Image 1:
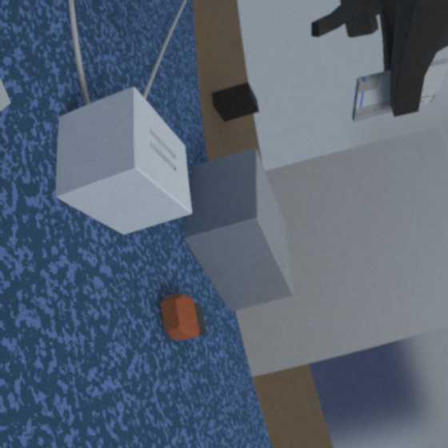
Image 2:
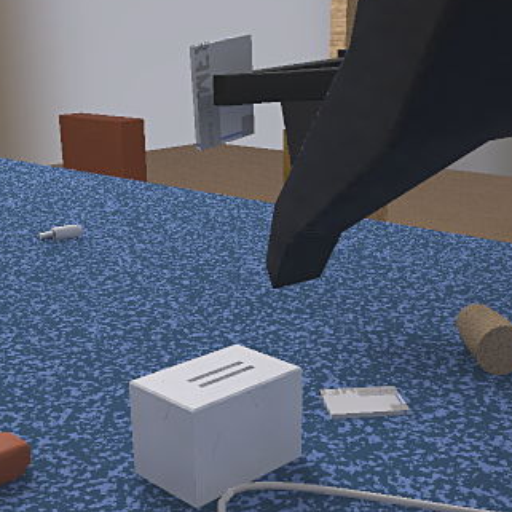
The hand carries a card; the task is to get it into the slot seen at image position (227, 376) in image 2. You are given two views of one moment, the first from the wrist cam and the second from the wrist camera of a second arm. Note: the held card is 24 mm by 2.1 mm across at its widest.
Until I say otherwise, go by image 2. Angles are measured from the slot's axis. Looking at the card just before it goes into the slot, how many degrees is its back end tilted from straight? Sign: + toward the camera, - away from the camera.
+9.9°

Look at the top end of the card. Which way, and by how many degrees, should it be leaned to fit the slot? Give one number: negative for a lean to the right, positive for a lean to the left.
-1.7°

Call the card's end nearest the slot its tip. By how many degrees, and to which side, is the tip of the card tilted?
1.7° to the right

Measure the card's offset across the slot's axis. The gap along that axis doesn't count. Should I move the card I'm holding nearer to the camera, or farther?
I should move it nearer.

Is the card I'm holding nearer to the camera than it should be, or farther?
It's farther than it should be.

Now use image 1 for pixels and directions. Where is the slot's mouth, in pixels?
[163, 144]

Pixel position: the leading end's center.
[355, 101]

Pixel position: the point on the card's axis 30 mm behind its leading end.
[435, 82]

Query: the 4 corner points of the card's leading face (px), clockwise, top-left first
[356, 77], [358, 82], [353, 122], [351, 117]

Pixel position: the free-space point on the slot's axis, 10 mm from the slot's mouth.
[185, 136]

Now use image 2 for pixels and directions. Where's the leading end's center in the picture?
[226, 141]

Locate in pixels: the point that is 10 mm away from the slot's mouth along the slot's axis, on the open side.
[226, 348]

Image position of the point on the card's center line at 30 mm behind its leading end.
[221, 46]

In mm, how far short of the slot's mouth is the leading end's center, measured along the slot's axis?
74.9 mm

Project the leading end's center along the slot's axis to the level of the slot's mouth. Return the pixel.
[230, 354]

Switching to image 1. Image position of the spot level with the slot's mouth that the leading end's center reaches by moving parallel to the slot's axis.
[148, 160]
